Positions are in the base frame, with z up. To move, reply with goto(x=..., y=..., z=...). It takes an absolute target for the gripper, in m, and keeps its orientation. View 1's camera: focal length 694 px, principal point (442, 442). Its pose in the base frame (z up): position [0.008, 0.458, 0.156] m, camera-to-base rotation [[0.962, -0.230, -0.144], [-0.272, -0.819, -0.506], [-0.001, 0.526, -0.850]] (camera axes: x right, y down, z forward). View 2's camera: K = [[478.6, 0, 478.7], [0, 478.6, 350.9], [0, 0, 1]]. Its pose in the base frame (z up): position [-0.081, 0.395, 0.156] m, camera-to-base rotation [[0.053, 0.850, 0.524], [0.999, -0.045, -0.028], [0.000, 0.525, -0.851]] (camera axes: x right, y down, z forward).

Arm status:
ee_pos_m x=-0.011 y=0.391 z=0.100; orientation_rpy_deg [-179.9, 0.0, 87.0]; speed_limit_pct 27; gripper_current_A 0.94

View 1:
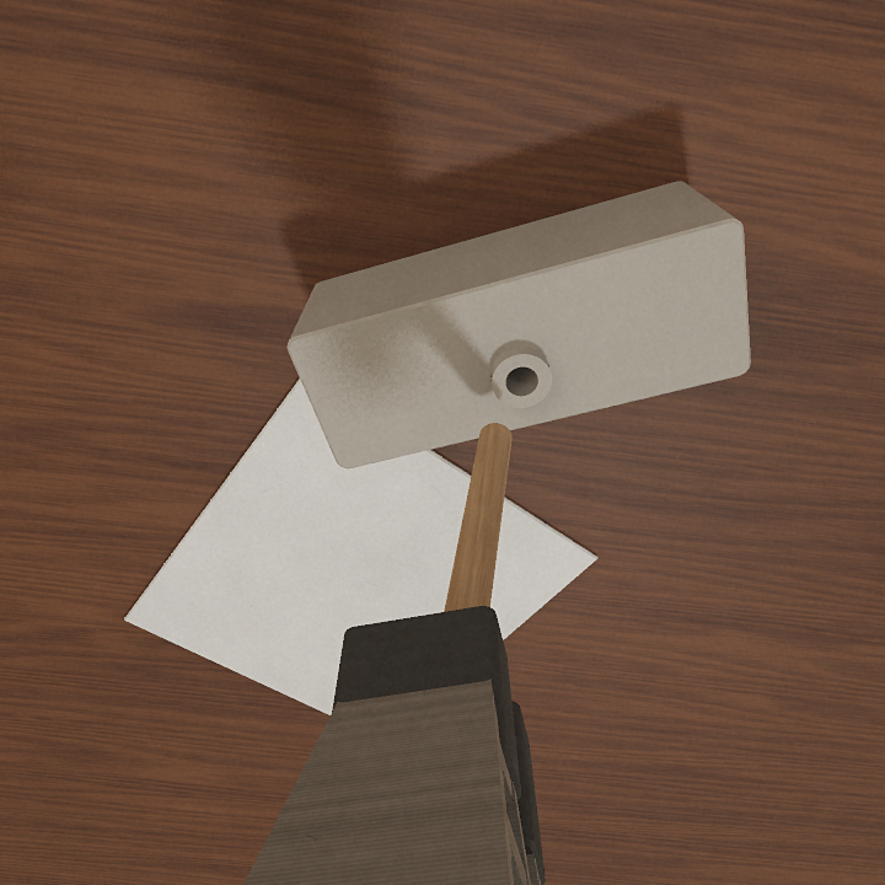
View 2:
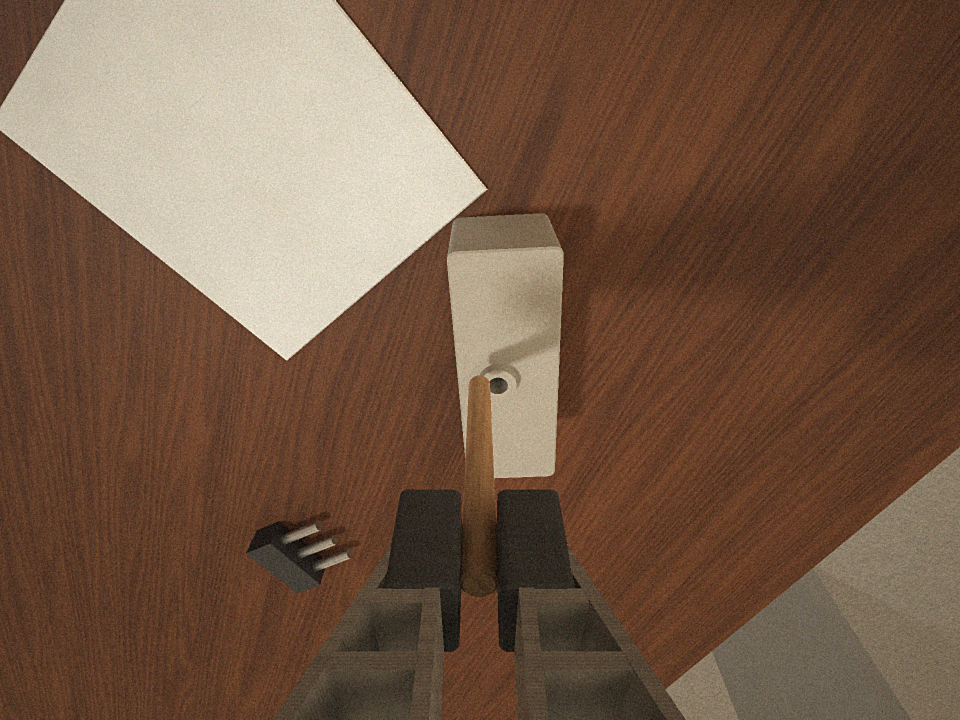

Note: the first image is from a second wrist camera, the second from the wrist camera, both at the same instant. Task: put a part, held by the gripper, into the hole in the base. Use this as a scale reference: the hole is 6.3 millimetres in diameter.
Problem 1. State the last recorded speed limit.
27%
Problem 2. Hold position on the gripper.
goto(x=-0.011, y=0.391, z=0.100)
